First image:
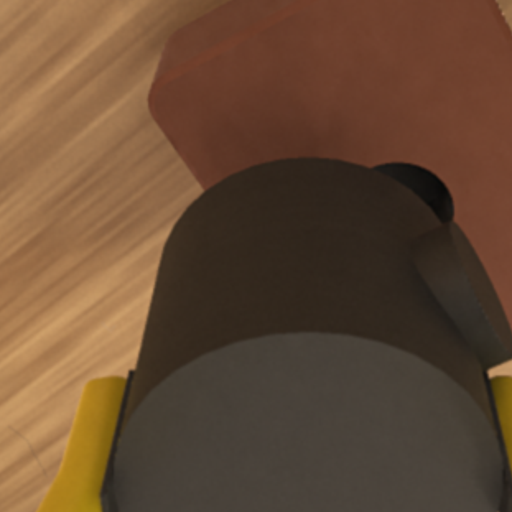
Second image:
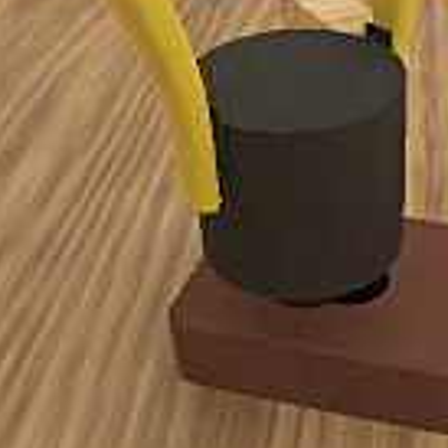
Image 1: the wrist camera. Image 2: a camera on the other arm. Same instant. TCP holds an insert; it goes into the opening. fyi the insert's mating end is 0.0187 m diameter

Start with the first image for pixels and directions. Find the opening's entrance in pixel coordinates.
(395, 214)

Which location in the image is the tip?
(308, 238)

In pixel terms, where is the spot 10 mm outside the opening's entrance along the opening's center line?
(399, 243)

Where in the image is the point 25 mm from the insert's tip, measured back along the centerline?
(308, 324)

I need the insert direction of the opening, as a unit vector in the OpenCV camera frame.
[0.00, -0.48, 0.88]

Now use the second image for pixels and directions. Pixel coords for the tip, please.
(306, 285)

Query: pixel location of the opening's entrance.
(349, 278)

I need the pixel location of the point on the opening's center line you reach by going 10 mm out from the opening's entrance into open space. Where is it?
(348, 249)

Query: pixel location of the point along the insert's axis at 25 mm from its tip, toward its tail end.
(301, 204)

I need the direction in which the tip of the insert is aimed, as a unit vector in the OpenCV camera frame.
[0.02, 0.74, 0.67]

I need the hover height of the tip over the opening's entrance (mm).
7.4

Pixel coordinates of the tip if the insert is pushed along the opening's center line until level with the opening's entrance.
(307, 307)

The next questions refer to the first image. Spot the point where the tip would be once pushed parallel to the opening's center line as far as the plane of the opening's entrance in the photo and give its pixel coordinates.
(308, 217)

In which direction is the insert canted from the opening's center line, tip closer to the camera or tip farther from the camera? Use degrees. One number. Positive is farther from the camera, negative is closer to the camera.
0

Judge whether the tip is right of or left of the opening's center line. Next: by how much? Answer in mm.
15.7 mm left

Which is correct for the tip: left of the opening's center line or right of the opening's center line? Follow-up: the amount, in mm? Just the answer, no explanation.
15.7 mm left

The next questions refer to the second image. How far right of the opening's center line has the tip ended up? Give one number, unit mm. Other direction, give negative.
-11.3

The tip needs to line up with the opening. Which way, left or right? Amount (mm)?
11.3 mm right
